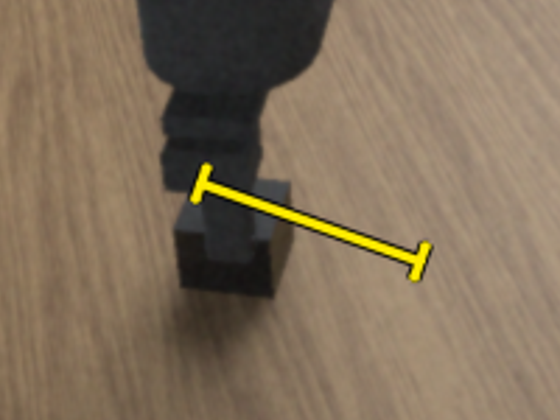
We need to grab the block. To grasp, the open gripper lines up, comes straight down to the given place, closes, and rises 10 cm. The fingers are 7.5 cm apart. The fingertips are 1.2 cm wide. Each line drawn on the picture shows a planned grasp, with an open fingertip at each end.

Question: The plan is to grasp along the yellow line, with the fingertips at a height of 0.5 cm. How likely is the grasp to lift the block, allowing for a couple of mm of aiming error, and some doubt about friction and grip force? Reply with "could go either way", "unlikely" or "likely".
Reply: unlikely
